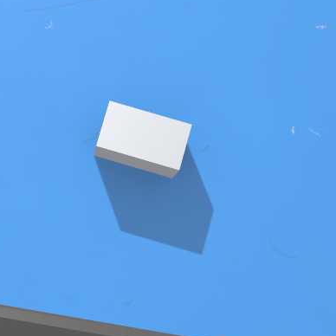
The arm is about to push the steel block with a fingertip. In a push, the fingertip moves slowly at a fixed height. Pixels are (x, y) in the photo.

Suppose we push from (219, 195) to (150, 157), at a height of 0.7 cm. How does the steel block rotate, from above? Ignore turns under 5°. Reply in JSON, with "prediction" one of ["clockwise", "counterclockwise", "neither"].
{"prediction": "clockwise"}
